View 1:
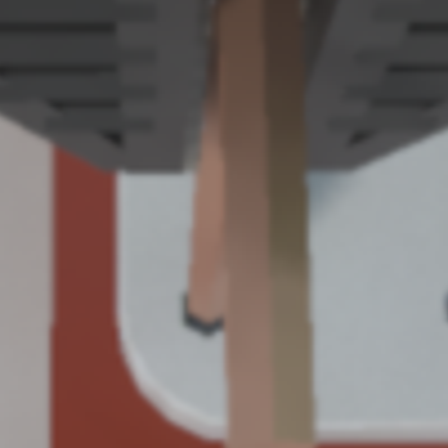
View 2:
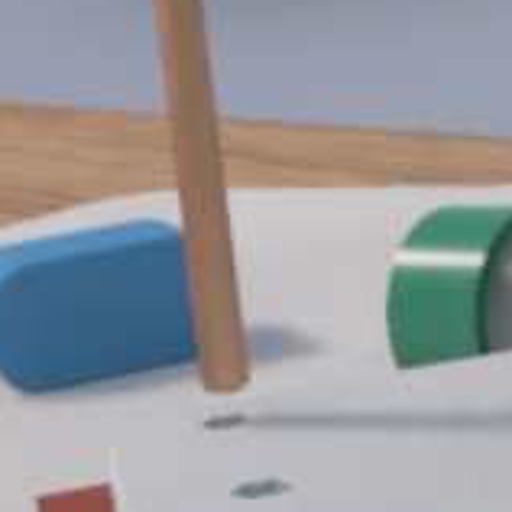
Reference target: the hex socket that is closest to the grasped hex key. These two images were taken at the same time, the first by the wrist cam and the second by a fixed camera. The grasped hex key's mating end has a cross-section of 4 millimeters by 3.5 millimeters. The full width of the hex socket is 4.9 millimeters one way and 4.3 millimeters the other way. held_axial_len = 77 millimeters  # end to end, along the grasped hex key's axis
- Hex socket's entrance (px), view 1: [207, 308]
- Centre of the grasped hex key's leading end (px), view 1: [208, 300]
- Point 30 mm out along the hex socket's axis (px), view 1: [220, 198]
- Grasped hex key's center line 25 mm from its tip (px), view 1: [218, 209]
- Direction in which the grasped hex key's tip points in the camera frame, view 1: [-0.02, 0.24, 0.97]
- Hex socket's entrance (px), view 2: [231, 420]
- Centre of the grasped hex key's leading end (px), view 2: [227, 388]
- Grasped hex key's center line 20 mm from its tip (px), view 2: [196, 149]
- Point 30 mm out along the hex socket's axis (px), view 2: [186, 62]
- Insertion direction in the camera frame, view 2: [0.13, 0.99, -0.06]
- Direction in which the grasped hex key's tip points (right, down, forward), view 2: [0.13, 0.99, -0.06]
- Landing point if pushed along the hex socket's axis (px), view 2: [231, 420]
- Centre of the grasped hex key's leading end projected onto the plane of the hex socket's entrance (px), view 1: [207, 308]
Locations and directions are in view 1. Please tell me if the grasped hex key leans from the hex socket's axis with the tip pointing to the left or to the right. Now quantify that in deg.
0 degrees
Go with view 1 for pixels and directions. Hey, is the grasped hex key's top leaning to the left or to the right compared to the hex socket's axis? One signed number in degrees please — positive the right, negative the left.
0
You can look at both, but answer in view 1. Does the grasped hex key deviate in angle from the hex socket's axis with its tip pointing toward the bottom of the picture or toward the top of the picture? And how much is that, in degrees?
0 degrees
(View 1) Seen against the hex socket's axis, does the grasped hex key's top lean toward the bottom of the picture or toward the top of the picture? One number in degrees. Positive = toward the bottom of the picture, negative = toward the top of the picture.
0
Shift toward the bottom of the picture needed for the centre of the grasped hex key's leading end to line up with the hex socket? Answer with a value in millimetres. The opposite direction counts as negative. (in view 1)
0
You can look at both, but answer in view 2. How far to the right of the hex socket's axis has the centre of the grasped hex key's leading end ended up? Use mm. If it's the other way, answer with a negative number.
0
